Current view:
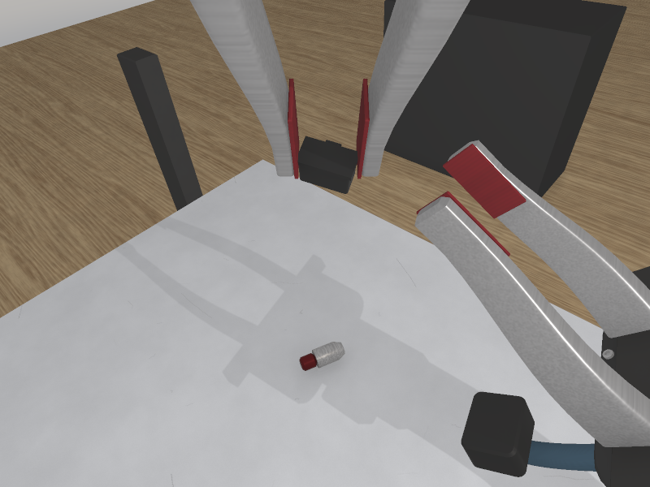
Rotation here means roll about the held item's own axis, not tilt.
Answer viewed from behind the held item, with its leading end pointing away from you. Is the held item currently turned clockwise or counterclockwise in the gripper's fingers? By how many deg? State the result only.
Clockwise, 19°
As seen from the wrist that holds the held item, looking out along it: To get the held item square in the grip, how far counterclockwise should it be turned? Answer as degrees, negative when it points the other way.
19
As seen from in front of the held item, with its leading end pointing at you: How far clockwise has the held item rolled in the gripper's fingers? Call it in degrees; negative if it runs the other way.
-19
